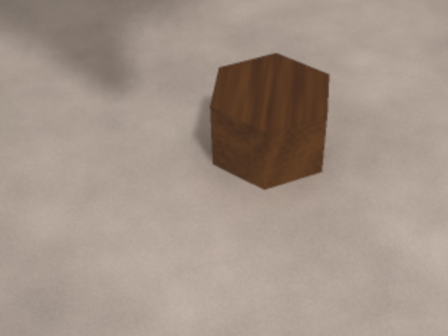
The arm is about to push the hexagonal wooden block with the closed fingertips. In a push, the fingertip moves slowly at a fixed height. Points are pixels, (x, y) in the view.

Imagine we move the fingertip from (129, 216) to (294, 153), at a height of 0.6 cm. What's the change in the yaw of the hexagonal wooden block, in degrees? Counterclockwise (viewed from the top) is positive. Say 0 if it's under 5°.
34
